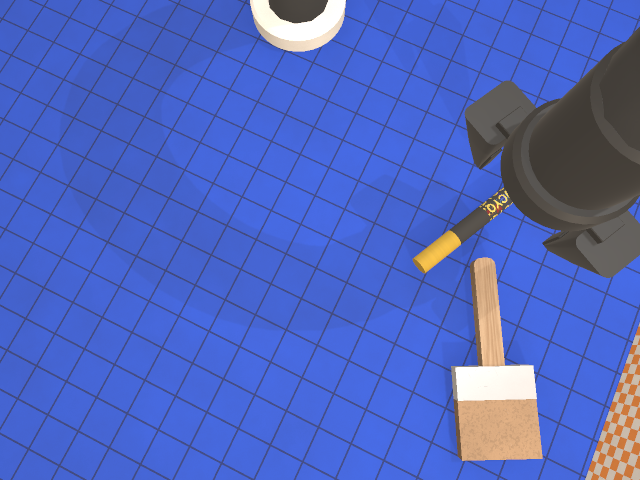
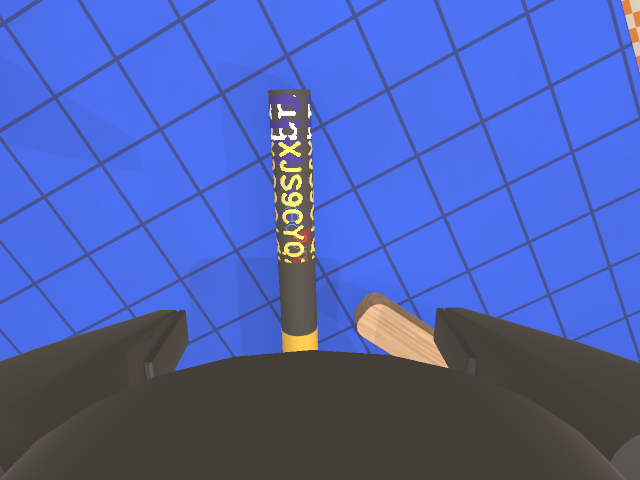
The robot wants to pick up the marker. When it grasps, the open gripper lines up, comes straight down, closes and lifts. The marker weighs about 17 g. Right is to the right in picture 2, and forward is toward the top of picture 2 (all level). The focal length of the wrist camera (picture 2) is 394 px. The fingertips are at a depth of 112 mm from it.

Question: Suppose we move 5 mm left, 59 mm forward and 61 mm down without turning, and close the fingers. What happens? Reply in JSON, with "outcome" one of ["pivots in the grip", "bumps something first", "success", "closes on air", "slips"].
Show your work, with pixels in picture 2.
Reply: Open fingertips: (205, 111) and (386, 111)
Their height above the table: 6 mm
Way in: clear.
The fingers overlap it by 10 mm from their tips.
Width at the pads: 15 mm
Once gripped, the pads press on it head-on.
Weight: about 17 g
Center of mass: (296, 265), 63 mm horizontally from the middle of where it's gripped
The pads can hold that.
Answer: {"outcome": "success"}

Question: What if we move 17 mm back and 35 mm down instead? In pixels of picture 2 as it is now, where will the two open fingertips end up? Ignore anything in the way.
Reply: (219, 320) and (403, 318)

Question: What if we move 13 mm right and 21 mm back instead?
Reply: (237, 387) and (469, 384)

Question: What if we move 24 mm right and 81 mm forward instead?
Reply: (262, 2) and (571, 4)

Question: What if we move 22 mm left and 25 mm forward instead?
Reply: (93, 242) and (359, 241)

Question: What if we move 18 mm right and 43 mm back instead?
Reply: (258, 446) and (478, 442)

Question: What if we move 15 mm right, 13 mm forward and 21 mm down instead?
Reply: (248, 257) and (463, 255)
